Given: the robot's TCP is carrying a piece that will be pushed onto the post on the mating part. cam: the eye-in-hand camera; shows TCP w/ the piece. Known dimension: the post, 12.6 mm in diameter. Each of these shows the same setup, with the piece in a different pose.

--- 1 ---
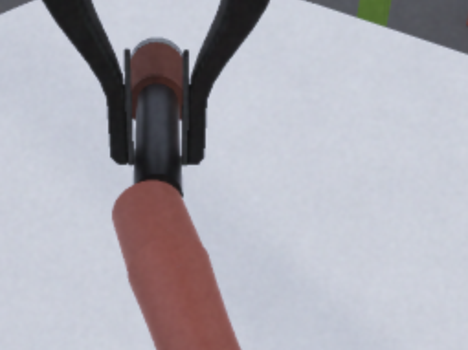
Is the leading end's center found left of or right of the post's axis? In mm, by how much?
2 mm left
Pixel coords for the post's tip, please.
(157, 195)

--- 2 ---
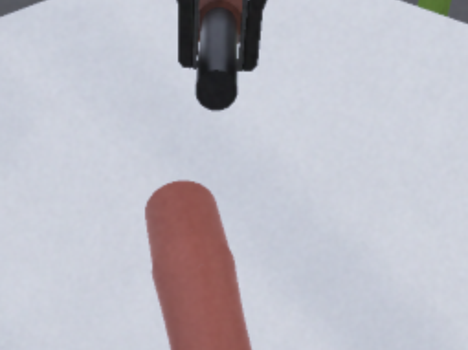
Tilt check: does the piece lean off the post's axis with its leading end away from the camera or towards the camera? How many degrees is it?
1.5 degrees away
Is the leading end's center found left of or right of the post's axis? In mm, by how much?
7 mm left
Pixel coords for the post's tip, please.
(216, 90)
